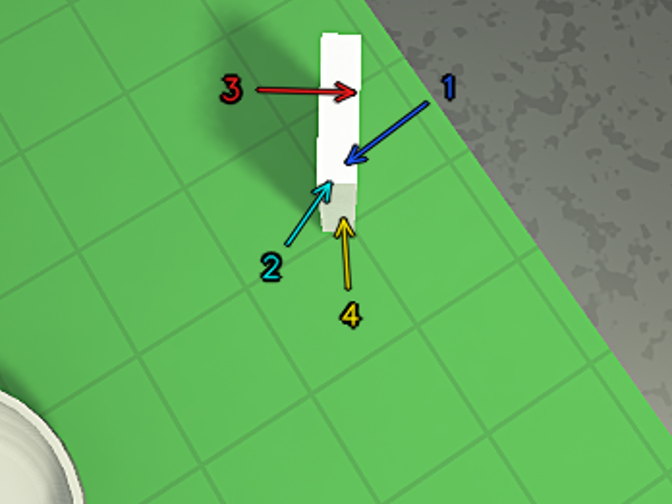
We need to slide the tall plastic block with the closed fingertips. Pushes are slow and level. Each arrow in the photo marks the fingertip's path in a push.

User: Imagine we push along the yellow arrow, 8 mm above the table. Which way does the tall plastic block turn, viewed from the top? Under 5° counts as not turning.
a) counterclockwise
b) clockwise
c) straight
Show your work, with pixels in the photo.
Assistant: The push goes from [348, 288] to [343, 220].
In the photo, it goes mostly up.
The center of mass is at [339, 144]. Projected to the push's height, it's at [340, 166].
The push's line passes through the center of mass.
Pushing up, through the center of mass, slides it with almost no turn.
Answer: c
